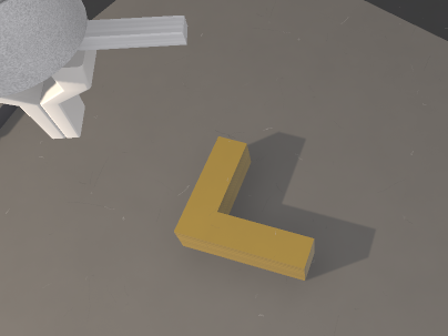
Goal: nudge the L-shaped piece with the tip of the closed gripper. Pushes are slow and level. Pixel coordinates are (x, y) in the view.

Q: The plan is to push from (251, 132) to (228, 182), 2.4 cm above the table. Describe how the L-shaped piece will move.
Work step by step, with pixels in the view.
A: In the view, it goes mostly down.
The center of mass is at (236, 217). Projected to the push's height, it's at (234, 213).
The push's line passes left of the center of mass.
Pushing down, left of the center of mass, turns it counterclockwise.
Answer: It slides, and turns counterclockwise by about 10° (seen from above).
